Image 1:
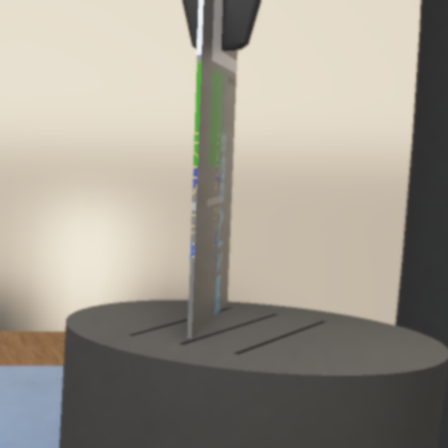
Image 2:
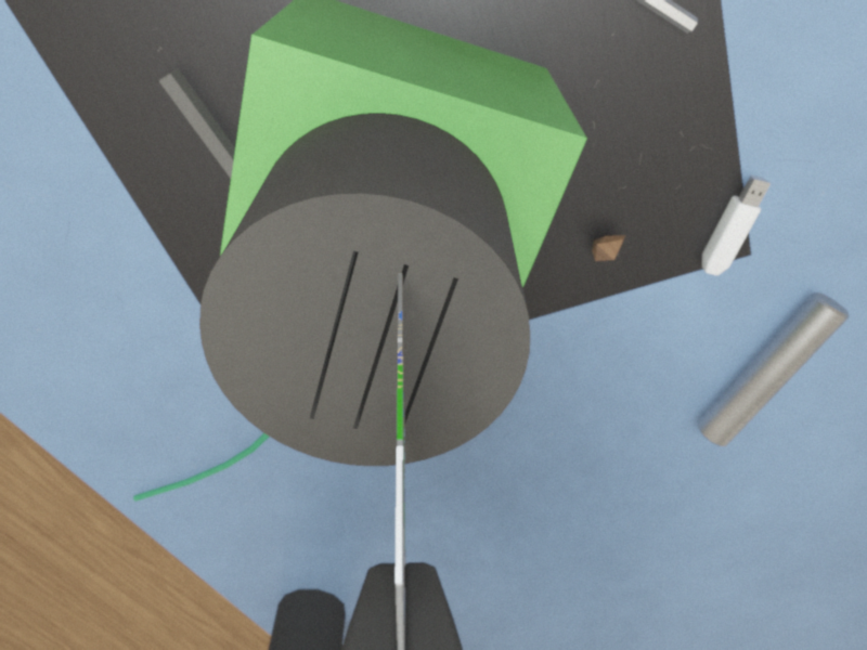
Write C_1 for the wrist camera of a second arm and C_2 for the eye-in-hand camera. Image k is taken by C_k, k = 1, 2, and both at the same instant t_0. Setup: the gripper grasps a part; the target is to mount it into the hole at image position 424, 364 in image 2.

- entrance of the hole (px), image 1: (185, 320)
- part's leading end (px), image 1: (209, 319)
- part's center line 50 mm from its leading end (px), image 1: (217, 108)
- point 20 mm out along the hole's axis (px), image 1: (192, 239)
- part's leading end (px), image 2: (402, 363)
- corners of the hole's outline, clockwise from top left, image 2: (452, 280), (457, 282), (400, 436), (396, 435)
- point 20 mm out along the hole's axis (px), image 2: (423, 414)
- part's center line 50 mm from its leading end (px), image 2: (402, 513)
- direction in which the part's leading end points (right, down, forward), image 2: [-0.04, -0.55, 0.84]
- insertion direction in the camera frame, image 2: [0.01, -0.55, 0.84]
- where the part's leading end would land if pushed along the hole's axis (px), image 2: (402, 361)
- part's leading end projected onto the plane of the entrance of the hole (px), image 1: (209, 323)
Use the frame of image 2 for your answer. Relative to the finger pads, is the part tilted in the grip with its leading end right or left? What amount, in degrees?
0 degrees
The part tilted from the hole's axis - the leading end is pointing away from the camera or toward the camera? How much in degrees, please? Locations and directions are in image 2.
0 degrees
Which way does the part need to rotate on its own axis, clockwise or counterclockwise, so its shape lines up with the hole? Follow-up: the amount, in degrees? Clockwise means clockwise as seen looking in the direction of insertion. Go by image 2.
clockwise, 16 degrees
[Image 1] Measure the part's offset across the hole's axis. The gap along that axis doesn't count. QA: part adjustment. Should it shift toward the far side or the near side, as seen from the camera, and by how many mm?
Far side, 1.9 mm
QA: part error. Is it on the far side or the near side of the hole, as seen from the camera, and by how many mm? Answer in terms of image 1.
Near side, 1.9 mm
